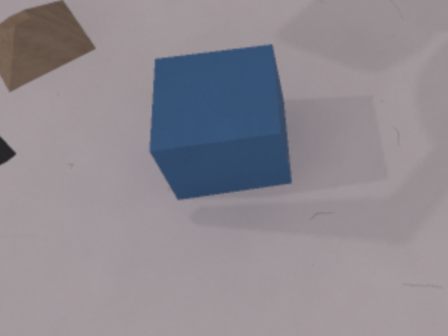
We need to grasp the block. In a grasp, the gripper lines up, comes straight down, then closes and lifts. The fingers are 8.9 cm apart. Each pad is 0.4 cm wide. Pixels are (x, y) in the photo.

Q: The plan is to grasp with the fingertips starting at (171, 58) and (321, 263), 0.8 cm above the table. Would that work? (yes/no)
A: yes
